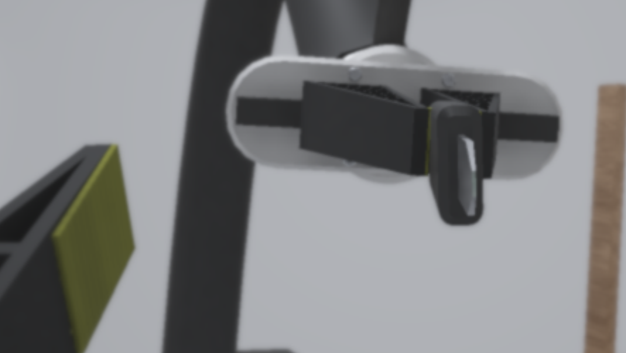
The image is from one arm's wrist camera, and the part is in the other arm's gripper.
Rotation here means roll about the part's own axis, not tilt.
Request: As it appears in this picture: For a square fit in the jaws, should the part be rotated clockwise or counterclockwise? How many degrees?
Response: Clockwise, 5°
